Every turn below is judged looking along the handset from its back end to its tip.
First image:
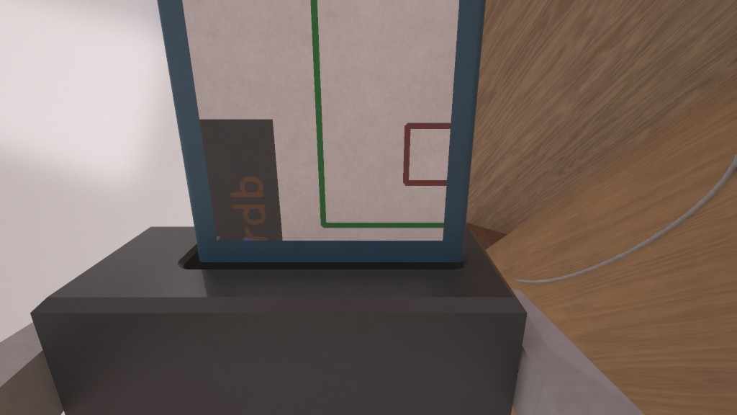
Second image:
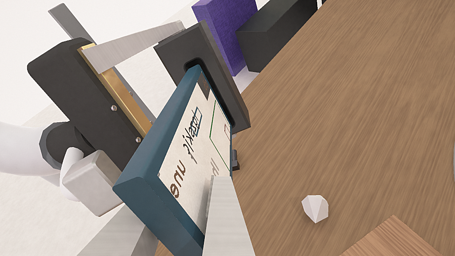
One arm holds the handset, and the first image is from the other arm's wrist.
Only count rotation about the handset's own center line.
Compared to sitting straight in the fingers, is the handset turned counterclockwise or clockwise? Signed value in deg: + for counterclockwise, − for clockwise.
+25

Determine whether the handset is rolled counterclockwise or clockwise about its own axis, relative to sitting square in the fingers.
counterclockwise

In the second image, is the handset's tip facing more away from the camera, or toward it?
away
